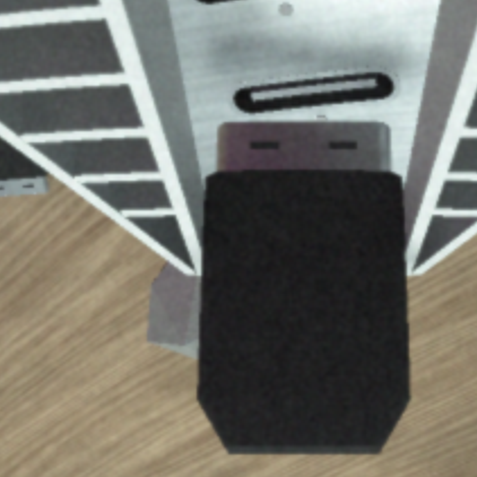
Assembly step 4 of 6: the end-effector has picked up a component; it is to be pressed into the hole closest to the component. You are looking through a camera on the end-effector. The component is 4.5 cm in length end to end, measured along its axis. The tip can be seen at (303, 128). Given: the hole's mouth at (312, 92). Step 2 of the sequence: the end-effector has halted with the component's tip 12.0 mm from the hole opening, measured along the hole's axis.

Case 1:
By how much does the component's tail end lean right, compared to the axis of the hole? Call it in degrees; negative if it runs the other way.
7

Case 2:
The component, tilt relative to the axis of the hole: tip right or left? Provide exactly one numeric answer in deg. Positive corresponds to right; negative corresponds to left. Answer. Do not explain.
-7

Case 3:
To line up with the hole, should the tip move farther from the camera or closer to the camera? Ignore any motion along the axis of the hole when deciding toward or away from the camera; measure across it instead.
Farther

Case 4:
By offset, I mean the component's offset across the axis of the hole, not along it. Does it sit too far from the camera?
No.

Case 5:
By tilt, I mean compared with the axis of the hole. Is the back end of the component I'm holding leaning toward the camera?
No.

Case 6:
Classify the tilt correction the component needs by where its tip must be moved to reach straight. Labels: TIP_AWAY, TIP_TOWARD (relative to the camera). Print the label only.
TIP_AWAY

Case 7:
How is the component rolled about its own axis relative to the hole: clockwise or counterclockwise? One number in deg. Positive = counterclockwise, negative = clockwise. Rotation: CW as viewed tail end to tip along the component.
-15

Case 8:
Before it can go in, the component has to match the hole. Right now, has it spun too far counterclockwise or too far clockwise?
clockwise
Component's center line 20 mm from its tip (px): (303, 260)
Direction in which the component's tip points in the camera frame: [0.00, -0.98, 0.18]
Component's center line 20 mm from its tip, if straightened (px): (287, 235)
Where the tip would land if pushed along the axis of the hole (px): (312, 74)
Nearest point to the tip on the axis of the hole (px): (304, 146)
